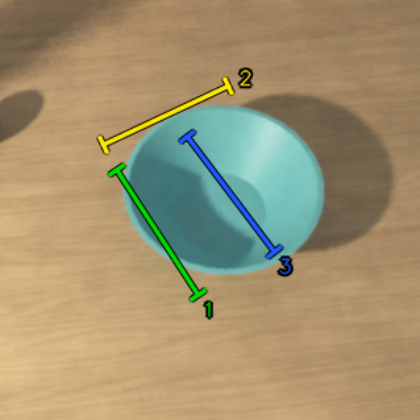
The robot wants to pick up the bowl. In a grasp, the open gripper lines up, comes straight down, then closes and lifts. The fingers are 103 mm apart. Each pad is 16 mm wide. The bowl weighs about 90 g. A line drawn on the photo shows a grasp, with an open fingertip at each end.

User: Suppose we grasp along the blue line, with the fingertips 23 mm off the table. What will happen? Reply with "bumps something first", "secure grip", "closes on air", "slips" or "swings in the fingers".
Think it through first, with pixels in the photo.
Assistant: Open fingertips: [187, 136] and [274, 251]
Way in: a finger hits the bowl at [195, 111].
Answer: bumps something first
